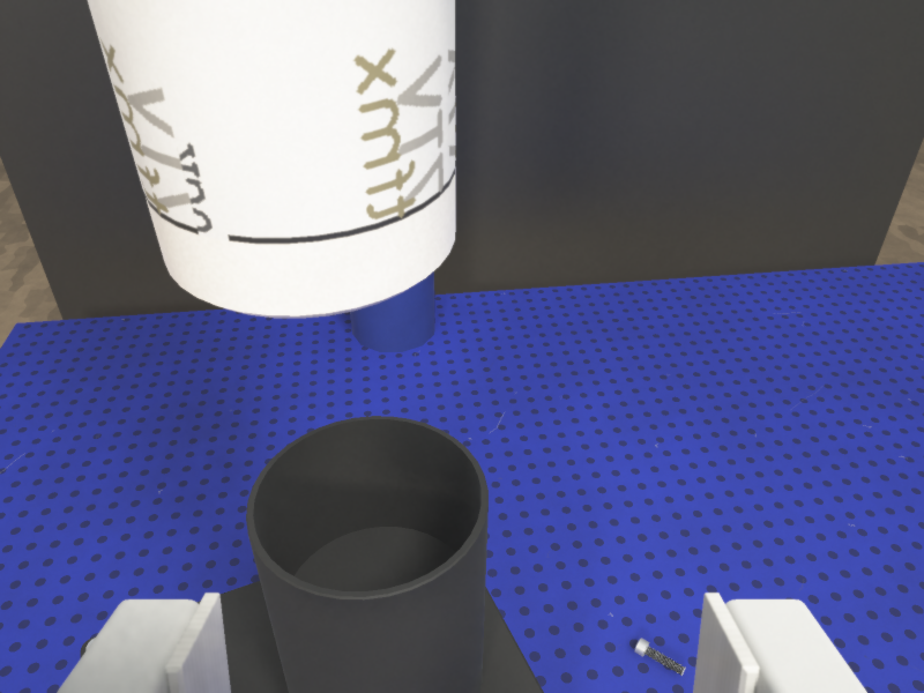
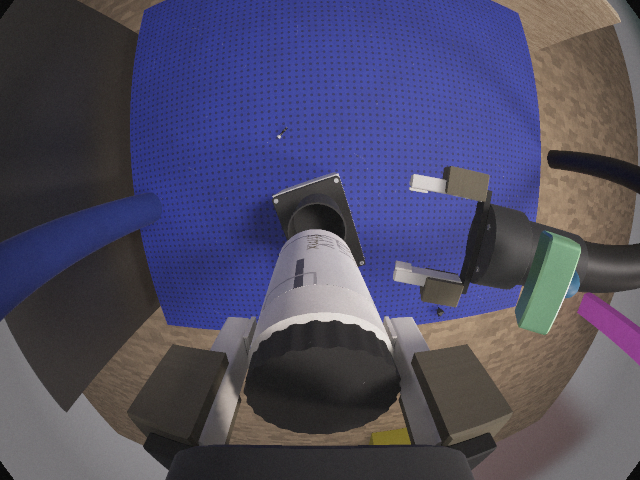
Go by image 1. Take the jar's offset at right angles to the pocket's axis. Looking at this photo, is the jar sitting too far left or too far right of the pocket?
It's sitting too far left.

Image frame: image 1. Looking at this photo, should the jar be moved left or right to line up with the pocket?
It should be moved right.

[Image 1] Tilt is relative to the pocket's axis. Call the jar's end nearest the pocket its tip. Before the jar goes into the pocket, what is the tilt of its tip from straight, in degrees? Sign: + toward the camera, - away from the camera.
-2°

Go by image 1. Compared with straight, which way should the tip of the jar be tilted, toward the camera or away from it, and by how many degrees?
Toward the camera, 2°

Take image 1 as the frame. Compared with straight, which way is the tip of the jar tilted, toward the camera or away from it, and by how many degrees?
Away from the camera, 2°
